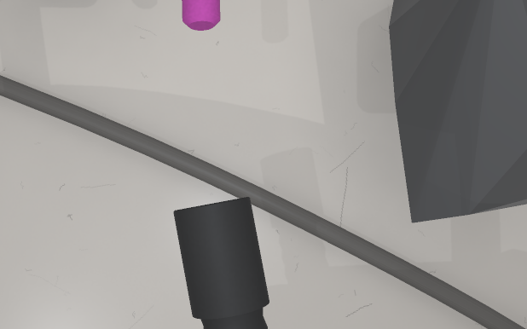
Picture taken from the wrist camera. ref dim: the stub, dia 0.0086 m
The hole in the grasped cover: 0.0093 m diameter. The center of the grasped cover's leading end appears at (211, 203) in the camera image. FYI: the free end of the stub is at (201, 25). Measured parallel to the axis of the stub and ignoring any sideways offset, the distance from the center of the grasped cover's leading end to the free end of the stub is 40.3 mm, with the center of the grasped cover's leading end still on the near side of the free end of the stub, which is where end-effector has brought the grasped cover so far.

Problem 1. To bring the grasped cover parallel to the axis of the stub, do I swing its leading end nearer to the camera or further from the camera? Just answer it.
further

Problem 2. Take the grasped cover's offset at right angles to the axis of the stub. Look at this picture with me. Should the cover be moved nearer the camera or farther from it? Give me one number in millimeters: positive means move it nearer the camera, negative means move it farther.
-2 mm

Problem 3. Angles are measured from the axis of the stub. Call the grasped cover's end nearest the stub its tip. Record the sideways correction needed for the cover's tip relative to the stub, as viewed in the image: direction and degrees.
Right, 9.0°

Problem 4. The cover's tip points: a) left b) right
a
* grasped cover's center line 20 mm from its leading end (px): (228, 295)
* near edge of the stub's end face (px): (201, 21)
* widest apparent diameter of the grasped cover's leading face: 78 px
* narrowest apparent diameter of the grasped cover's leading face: 1 px
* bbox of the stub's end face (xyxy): [188, 21, 214, 30]
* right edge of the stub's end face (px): (214, 25)
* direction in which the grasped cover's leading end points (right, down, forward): [-0.18, -0.98, 0.04]
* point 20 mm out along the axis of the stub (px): (203, 113)
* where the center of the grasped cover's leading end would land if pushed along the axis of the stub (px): (206, 21)
